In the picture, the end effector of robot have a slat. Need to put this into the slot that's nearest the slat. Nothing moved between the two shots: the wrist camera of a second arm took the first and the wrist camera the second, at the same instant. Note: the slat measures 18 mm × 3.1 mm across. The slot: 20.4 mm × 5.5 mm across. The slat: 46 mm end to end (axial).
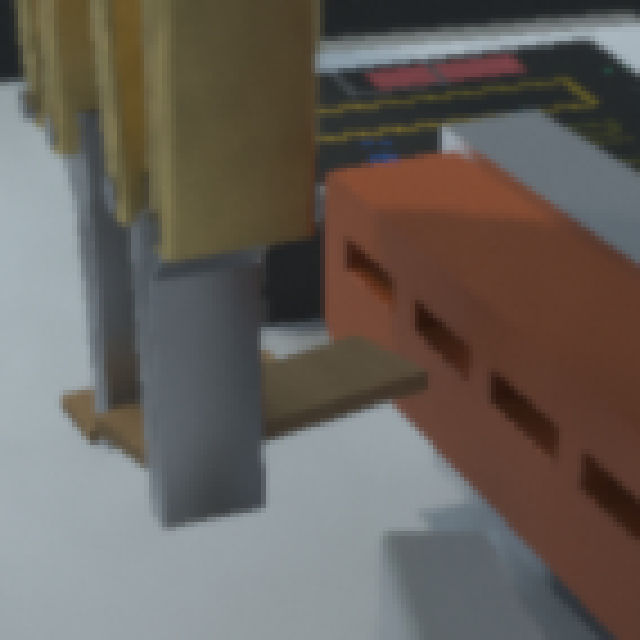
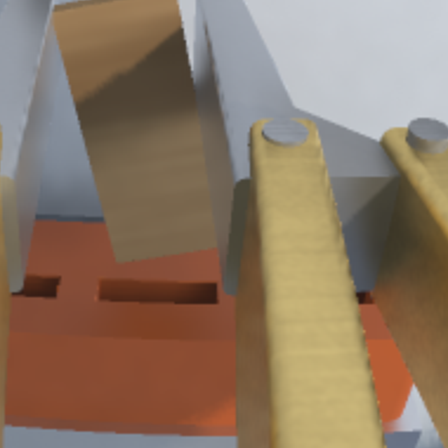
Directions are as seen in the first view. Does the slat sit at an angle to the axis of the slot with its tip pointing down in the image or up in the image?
Up

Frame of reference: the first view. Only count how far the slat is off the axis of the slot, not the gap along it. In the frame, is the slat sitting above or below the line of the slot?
Below

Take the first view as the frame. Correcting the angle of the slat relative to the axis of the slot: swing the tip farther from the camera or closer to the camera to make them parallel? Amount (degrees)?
Closer, 11 degrees

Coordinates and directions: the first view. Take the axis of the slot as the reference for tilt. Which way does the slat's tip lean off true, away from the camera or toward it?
Away

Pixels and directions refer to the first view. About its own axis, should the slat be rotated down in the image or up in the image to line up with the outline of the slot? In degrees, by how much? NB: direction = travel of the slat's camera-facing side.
Down, 2 degrees

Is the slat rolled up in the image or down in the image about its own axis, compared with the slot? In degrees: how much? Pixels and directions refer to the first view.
Up, 2 degrees

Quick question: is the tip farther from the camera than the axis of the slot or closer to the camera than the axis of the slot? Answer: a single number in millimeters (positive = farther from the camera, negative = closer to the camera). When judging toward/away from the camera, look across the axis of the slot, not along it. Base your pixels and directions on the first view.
+2.8

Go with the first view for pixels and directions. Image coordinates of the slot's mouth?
(439, 339)

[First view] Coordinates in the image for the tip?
(392, 361)

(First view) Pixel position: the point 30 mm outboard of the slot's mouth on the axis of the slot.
(251, 375)

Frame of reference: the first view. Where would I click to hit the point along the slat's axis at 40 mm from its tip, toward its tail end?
(163, 433)

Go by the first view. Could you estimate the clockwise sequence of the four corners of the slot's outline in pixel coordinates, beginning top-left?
(412, 297), (469, 348), (468, 383), (412, 330)

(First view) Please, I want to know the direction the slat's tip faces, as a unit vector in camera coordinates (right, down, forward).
[0.88, -0.32, 0.35]

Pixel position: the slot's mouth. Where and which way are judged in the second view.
(157, 291)

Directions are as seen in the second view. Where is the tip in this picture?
(169, 250)

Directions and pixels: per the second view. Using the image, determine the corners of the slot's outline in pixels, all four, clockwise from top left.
(99, 278), (216, 282), (217, 303), (97, 299)

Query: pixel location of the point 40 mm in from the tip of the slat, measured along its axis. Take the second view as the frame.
(121, 38)

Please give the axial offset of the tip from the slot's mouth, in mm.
6.9 mm

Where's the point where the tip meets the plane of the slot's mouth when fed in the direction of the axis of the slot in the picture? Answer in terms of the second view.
(167, 280)

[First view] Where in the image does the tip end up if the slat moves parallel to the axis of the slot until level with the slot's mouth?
(434, 352)
